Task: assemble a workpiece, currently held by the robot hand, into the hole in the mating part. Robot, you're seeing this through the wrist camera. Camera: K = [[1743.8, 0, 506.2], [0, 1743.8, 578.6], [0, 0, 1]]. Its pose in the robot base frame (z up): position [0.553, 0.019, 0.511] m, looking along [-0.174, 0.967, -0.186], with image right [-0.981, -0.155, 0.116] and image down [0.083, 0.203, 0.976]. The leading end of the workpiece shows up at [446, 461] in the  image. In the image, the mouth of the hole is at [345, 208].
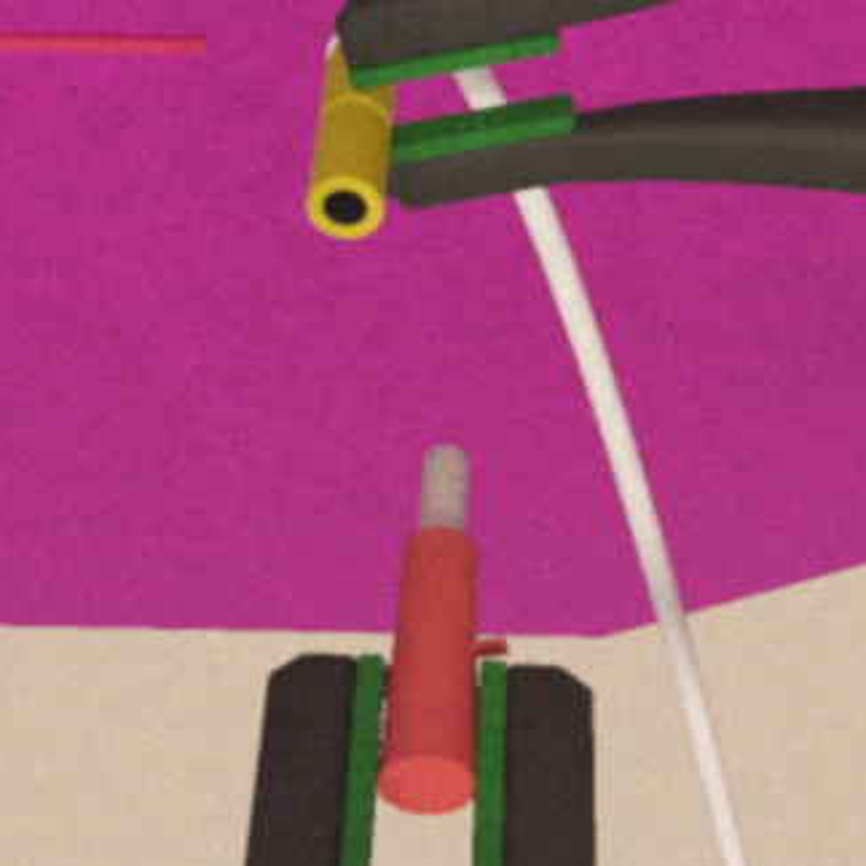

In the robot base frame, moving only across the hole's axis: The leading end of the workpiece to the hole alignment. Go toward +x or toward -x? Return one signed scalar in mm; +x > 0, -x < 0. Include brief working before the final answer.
Move to the right ≈ -10.7 mm, along [-0.98, -0.06, 0.19]
Move further from the camera ≈ -1.4 mm, along [0.04, 0.88, 0.47]
x: -10.7 × -0.98 + -1.4 × 0.04 = 10.4 mm
Answer: 10.4

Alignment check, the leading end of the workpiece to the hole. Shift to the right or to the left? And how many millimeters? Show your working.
Tip at [446, 461], hole at [345, 208]
Gap along the axis ≈ 29.8 mm
Pushed straight in, it lands at [458, 232]
Its miss has a component of 115.5 px to the right
Scale that way ≈ 10.79 px/mm
Offset = 115.5 / 10.79 = 10.7 mm
Answer: left, 10.7 mm

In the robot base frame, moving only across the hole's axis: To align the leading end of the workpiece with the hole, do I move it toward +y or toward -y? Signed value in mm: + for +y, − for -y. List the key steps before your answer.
Move to the right ≈ -10.7 mm, along [-0.98, -0.06, 0.19]
Move further from the camera ≈ -1.4 mm, along [0.04, 0.88, 0.47]
y: -10.7 × -0.06 + -1.4 × 0.88 = -0.6 mm
Answer: -0.6

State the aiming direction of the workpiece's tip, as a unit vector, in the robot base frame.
[-0.20, 0.51, -0.84]

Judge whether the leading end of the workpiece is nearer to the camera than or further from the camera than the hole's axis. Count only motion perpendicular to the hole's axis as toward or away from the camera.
further

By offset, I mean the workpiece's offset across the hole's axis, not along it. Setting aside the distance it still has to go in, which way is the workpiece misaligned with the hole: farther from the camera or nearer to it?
Farther

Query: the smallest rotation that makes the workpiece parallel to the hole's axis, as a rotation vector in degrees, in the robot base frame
[-3, 0, 0]

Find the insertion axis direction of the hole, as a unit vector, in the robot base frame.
[-0.19, 0.47, -0.86]

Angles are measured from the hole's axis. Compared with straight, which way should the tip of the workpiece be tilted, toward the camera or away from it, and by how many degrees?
Toward the camera, 3°
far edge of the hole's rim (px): [344, 225]
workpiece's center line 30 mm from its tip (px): [428, 752]
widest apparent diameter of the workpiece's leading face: 45 px
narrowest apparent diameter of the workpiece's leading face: 32 px
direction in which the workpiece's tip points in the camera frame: [0.02, -0.73, 0.68]
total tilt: 3°
